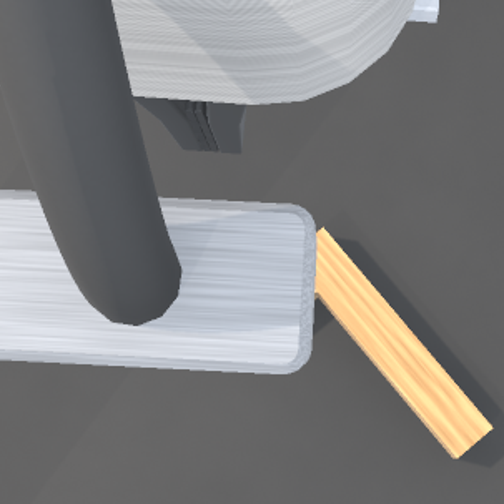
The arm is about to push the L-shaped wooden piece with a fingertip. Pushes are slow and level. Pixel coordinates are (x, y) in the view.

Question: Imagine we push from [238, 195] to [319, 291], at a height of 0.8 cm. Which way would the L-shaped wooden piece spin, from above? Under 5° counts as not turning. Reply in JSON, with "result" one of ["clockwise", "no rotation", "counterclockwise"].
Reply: {"result": "no rotation"}
